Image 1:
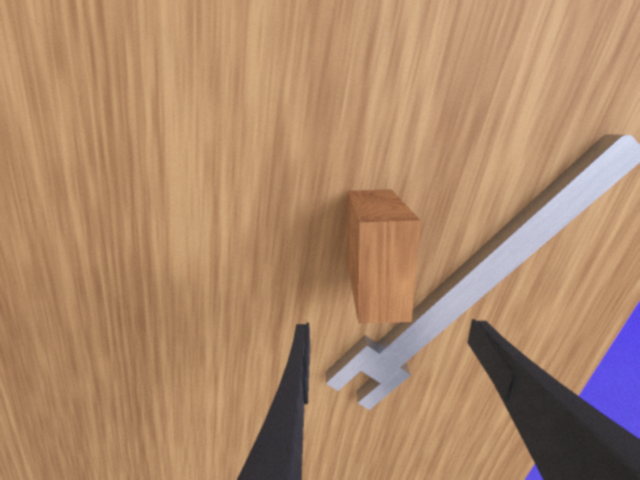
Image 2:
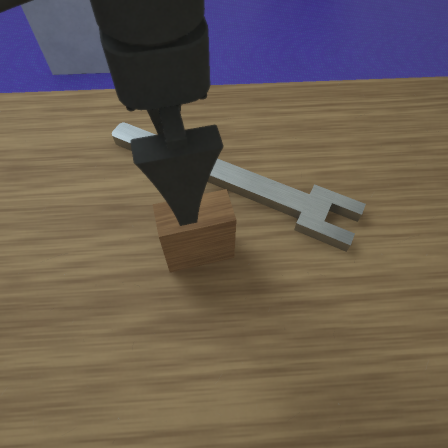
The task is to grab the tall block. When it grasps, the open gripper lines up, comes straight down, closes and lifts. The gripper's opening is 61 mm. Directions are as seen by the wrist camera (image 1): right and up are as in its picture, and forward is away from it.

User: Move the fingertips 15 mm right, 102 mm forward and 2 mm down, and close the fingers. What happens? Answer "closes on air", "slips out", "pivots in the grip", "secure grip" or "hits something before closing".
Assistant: secure grip
